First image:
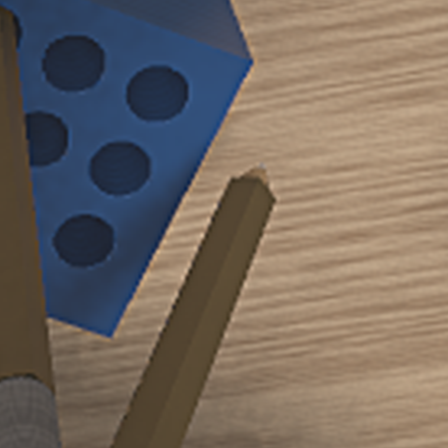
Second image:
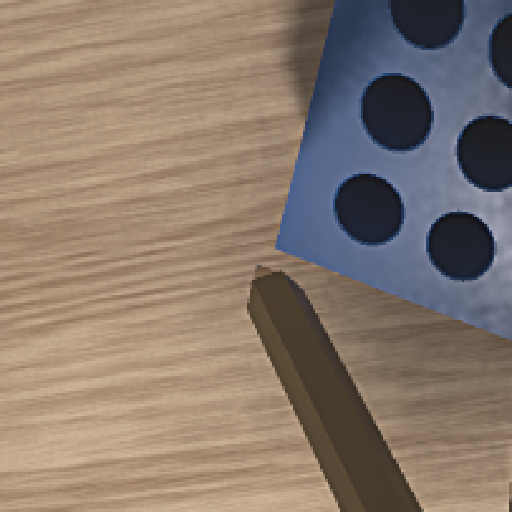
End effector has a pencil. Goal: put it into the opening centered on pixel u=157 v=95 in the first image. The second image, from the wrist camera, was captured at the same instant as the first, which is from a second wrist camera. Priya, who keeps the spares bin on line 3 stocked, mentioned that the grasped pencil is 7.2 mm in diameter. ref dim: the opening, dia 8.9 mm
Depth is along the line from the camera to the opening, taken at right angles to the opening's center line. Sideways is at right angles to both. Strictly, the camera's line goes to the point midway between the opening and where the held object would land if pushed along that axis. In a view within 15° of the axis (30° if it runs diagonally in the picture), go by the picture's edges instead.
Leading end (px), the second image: x=258, y=267
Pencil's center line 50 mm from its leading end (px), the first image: x=177, y=369

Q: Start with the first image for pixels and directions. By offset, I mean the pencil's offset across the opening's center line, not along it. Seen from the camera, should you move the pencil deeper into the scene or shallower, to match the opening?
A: Shallower
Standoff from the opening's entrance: 20 mm
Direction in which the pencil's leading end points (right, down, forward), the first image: [0.33, -0.33, 0.89]
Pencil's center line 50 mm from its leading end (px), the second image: x=359, y=467
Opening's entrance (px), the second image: x=368, y=210
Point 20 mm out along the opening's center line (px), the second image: x=351, y=269
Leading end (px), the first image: x=262, y=166
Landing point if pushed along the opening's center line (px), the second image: x=283, y=207
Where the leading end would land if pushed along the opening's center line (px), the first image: x=237, y=96

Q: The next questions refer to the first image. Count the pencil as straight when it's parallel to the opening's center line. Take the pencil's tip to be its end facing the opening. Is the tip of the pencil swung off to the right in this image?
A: Yes.

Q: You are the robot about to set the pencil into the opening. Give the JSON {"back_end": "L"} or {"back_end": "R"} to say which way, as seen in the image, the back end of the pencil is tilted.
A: {"back_end": "L"}

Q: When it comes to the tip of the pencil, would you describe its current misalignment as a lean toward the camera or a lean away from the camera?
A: Away

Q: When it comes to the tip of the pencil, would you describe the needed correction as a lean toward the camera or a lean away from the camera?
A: Toward
